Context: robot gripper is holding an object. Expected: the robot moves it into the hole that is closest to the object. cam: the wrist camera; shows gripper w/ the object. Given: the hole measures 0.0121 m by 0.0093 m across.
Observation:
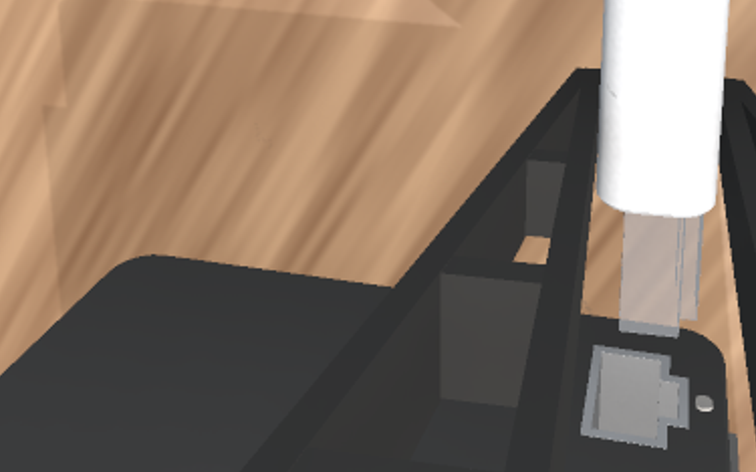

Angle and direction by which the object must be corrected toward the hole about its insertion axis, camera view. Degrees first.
3° clockwise

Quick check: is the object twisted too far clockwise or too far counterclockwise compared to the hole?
counterclockwise

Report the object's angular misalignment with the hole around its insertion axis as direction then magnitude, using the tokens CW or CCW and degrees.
CCW 3

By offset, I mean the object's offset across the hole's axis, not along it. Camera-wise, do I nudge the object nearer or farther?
nearer

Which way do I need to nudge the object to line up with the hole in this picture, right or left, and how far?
Left, 1.8 mm

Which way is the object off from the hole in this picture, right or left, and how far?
Right, 1.8 mm

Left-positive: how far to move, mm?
1.8 mm
